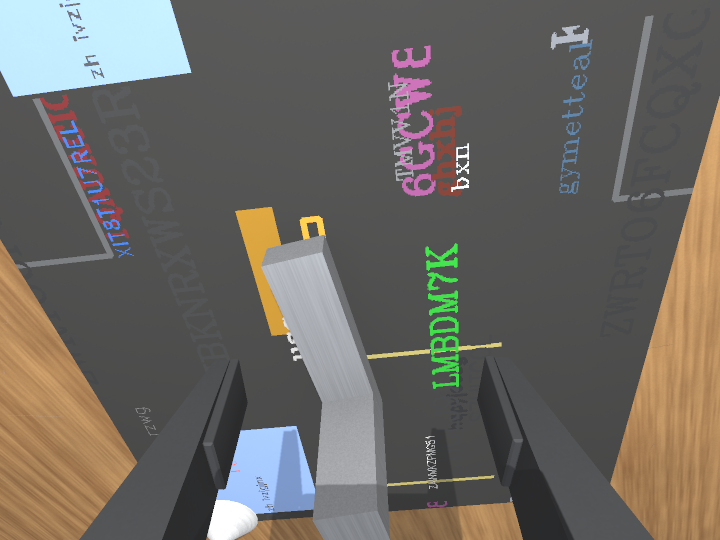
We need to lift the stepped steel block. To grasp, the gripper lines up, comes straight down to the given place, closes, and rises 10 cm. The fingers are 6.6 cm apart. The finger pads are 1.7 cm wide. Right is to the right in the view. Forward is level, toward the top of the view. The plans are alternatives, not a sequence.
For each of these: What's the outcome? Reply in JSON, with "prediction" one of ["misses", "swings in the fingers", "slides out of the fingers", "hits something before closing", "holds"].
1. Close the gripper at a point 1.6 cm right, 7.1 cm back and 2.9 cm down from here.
{"prediction": "slides out of the fingers"}
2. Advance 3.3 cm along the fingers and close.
{"prediction": "misses"}
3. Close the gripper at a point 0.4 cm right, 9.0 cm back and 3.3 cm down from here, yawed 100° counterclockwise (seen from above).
{"prediction": "holds"}
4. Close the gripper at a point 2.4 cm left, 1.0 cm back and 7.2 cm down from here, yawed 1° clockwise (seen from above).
{"prediction": "swings in the fingers"}
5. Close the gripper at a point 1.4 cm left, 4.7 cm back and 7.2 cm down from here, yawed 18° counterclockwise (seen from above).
{"prediction": "holds"}
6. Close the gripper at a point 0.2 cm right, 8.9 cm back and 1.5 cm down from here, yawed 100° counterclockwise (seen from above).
{"prediction": "holds"}
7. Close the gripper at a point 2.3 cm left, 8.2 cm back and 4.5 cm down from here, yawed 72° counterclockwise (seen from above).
{"prediction": "slides out of the fingers"}
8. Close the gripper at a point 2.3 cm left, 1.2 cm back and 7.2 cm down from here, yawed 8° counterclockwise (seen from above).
{"prediction": "swings in the fingers"}
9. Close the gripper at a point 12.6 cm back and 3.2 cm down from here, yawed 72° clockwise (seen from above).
{"prediction": "hits something before closing"}
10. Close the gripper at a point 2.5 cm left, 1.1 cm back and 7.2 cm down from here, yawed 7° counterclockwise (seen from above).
{"prediction": "swings in the fingers"}
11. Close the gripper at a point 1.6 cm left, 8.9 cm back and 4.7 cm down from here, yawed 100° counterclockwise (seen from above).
{"prediction": "holds"}
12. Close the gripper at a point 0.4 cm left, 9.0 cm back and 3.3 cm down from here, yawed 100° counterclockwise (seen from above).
{"prediction": "holds"}
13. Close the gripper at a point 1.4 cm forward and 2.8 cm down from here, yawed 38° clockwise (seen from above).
{"prediction": "misses"}
